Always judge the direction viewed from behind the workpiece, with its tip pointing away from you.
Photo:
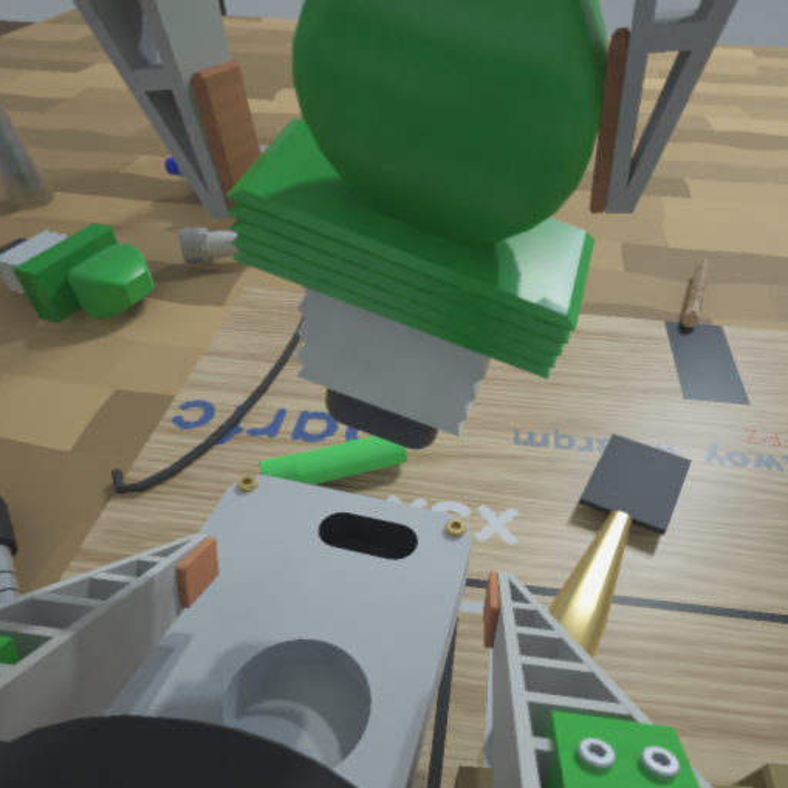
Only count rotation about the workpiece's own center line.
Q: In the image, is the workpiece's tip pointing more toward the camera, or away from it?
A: Away
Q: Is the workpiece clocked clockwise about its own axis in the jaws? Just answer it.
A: Yes
